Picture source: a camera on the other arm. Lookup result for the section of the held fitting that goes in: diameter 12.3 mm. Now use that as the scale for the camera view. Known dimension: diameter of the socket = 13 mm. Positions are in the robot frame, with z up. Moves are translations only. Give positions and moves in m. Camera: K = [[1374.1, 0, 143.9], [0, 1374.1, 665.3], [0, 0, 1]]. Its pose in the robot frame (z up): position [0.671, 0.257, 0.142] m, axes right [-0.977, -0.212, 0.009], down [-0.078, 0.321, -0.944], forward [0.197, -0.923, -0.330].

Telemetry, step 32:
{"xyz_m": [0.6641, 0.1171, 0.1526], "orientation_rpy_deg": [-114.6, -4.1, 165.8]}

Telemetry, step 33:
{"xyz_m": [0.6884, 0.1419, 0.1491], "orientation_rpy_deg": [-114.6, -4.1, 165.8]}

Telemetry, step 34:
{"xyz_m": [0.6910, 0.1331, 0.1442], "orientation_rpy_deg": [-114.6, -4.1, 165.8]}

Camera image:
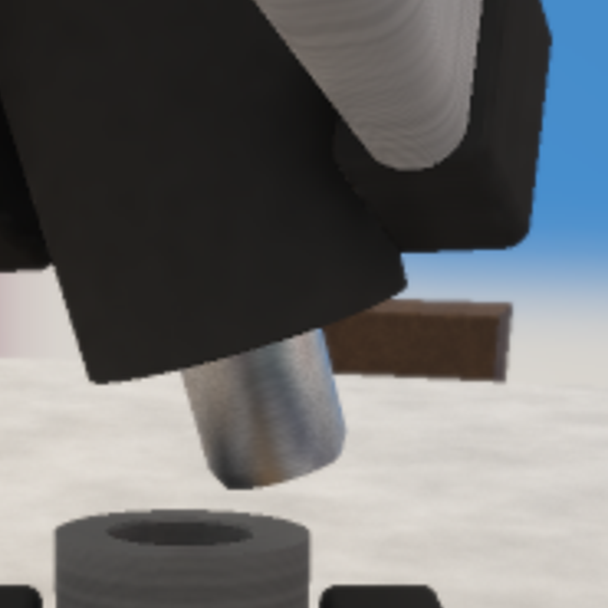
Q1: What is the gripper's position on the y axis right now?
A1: 0.1331
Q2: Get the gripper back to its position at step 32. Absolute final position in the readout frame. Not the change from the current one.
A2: [0.6641, 0.1171, 0.1526]
